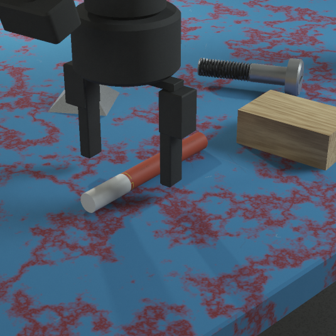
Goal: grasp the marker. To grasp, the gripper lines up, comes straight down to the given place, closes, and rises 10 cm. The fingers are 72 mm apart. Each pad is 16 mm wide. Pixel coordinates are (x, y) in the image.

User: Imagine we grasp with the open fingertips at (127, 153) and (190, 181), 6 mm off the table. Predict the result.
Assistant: It's held firmly, and lifts cleanly.
